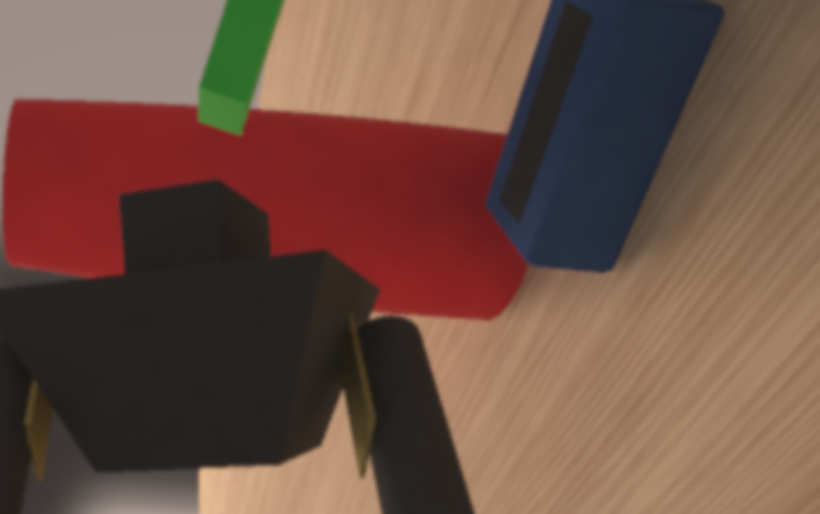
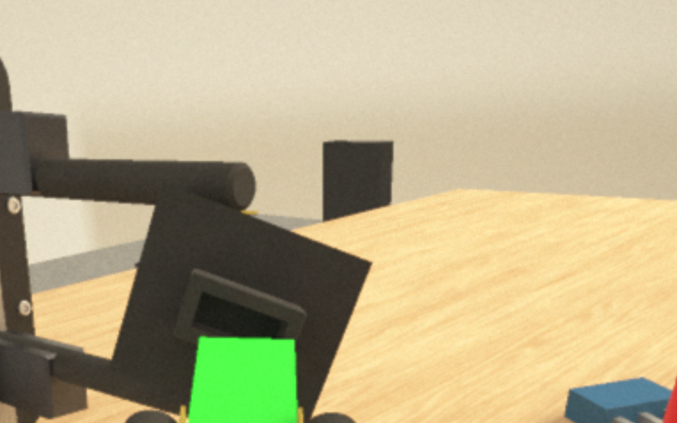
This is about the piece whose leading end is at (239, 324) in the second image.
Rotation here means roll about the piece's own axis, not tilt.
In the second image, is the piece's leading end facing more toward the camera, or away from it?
toward
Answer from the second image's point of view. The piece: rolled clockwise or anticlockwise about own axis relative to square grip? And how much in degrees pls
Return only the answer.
clockwise, 18 degrees
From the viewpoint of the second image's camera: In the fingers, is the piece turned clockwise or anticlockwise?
clockwise
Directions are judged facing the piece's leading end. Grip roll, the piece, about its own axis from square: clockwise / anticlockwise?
clockwise
